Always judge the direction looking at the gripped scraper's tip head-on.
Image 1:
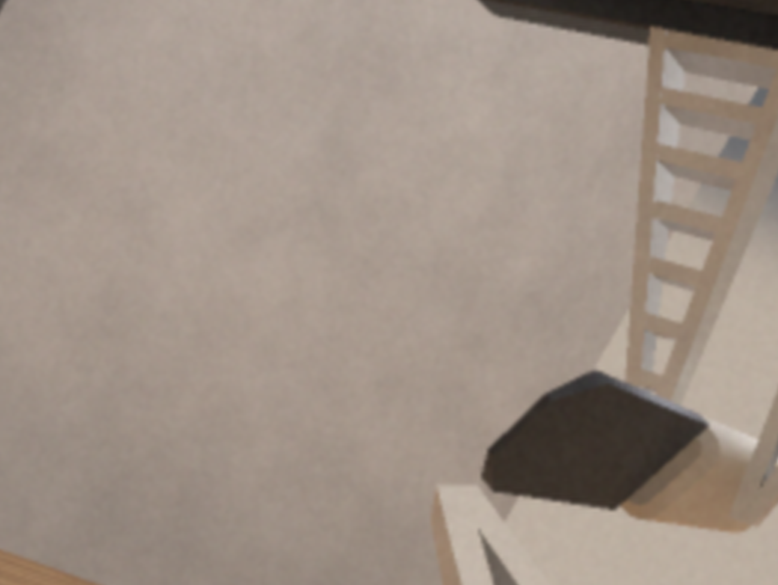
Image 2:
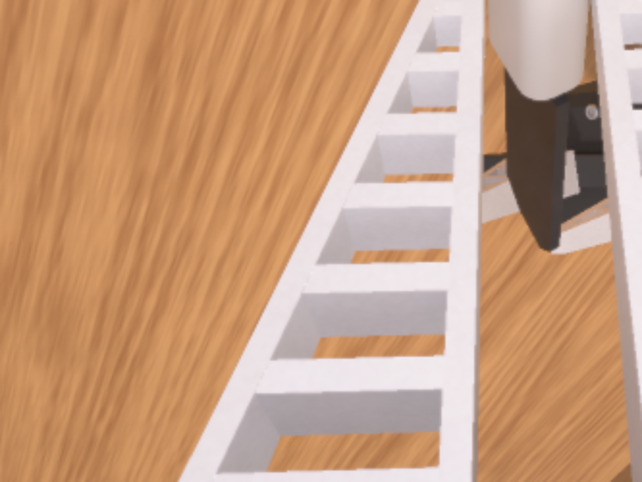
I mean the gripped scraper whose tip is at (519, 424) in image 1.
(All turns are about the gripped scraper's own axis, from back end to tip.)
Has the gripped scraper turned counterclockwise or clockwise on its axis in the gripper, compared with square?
Clockwise

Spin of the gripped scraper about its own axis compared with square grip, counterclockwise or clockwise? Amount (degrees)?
Clockwise, 26.3°
